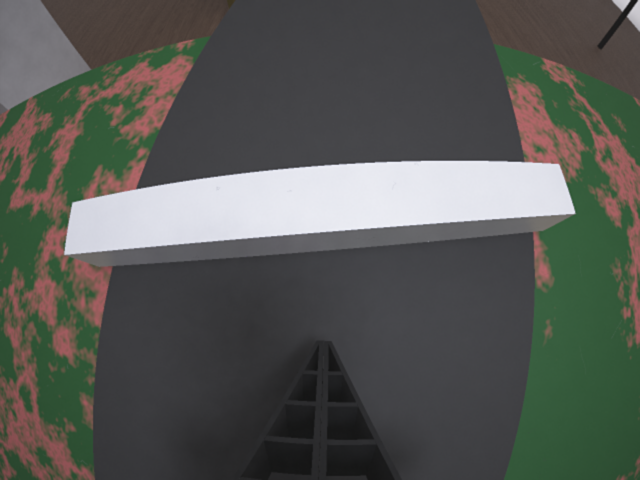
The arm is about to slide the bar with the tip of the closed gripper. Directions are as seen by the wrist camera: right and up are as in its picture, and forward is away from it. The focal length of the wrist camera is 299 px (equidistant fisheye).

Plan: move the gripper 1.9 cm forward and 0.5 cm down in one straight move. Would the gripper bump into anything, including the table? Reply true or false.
true

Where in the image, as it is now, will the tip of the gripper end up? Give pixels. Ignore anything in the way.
(323, 351)

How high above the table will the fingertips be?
-1.4 cm
